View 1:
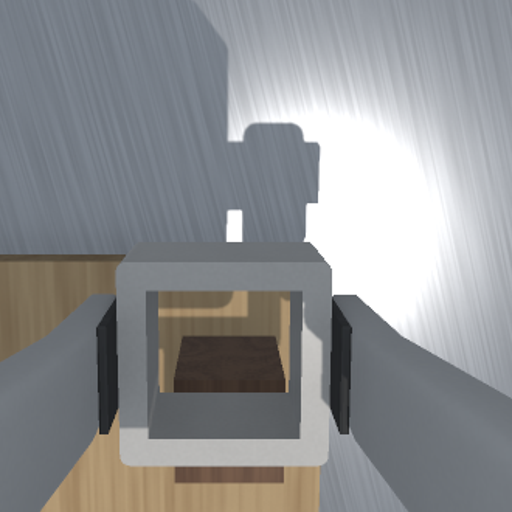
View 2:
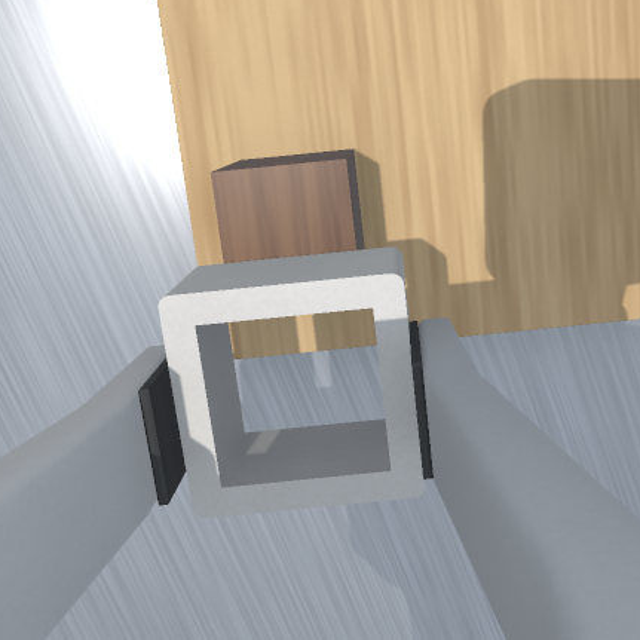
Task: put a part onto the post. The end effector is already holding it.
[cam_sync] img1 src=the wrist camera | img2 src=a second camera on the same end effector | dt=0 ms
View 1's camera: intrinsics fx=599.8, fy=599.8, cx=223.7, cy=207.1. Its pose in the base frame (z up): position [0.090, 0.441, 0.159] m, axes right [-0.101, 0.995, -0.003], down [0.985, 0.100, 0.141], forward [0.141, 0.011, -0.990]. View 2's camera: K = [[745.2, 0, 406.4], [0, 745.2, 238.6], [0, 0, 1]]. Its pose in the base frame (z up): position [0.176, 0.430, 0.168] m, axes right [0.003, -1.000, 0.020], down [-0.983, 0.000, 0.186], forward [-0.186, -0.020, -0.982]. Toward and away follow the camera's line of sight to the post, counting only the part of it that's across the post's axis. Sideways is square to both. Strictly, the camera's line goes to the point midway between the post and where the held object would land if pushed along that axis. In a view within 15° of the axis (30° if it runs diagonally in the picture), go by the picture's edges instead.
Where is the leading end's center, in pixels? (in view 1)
x=224, y=330
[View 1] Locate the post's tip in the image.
x=229, y=432
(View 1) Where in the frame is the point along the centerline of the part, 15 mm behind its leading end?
x=224, y=358
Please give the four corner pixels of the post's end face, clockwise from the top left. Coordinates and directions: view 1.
x=173, y=379, x=285, y=379, x=284, y=483, x=174, y=483
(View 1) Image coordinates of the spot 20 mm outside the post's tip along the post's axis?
x=230, y=491
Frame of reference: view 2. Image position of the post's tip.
x=286, y=232
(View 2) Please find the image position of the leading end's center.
x=308, y=356
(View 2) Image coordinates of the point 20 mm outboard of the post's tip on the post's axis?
x=267, y=257
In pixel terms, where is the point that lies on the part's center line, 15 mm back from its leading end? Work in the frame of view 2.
x=298, y=390
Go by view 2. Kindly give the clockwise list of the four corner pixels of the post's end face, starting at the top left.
x=210, y=172, x=346, y=158, x=361, y=290, x=229, y=303
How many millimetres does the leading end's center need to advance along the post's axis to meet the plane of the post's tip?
0.5 mm
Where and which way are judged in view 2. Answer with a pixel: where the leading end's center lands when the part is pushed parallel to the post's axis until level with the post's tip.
x=309, y=355
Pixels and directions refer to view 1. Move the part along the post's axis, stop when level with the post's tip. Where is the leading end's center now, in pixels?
x=224, y=329
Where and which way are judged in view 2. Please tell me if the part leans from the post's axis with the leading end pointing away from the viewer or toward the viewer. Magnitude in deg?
toward, 1 degree
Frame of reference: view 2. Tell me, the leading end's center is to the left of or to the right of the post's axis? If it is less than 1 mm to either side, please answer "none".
right
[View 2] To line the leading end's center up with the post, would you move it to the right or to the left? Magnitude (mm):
left, 12.6 mm
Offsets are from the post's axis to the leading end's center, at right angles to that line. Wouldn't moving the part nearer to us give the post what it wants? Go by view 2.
Yes
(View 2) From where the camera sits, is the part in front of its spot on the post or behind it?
behind
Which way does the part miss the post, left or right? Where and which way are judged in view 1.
left
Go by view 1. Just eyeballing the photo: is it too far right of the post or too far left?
It's too far left.
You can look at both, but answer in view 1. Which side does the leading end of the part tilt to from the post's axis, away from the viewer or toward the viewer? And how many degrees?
away, 1 degree
